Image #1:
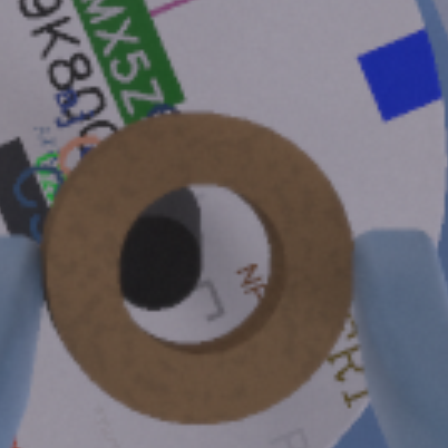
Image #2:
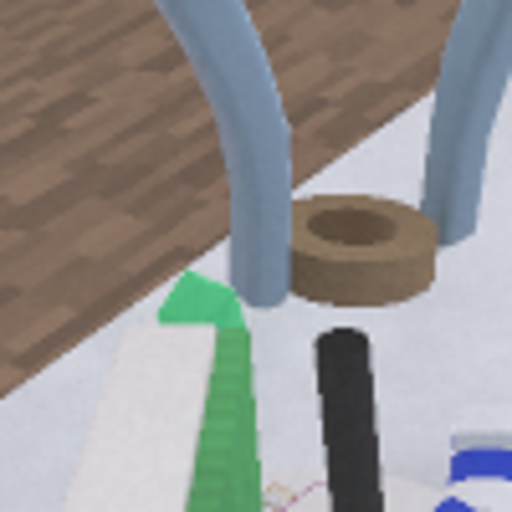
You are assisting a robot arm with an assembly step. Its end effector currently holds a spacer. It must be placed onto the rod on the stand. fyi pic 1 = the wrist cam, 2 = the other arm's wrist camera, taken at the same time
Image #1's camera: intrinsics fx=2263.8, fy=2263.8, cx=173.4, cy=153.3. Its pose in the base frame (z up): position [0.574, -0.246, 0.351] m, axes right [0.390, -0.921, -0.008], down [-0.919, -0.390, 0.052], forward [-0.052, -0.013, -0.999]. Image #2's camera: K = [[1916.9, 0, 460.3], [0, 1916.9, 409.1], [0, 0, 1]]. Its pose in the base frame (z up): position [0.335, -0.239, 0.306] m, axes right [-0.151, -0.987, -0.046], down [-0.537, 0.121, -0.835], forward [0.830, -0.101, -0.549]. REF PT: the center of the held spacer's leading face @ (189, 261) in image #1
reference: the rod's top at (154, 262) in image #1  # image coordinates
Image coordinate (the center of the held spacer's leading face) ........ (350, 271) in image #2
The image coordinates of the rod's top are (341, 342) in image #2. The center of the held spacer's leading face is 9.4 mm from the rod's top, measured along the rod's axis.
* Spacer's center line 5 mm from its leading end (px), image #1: (199, 267)
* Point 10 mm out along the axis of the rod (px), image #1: (152, 276)
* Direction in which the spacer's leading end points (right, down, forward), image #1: [-0.14, -0.05, 0.99]
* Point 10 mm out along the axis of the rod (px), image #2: (335, 277)
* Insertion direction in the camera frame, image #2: [0.05, 0.83, 0.55]
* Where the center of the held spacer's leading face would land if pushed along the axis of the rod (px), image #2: (355, 332)
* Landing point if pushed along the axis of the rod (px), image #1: (189, 249)

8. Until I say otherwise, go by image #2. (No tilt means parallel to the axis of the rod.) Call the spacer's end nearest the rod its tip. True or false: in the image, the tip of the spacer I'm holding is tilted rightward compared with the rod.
False

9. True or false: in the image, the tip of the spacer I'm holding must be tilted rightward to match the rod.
True

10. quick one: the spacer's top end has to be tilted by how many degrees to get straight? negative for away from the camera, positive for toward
+4°

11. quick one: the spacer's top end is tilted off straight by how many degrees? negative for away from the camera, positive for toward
-4°

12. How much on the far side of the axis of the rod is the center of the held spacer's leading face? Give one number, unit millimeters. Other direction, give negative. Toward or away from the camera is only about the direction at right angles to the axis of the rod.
2

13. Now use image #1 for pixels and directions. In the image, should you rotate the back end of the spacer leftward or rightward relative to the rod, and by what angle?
Leftward, 9°

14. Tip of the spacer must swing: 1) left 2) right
2

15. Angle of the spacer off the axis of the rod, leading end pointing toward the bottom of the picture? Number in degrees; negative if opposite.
0
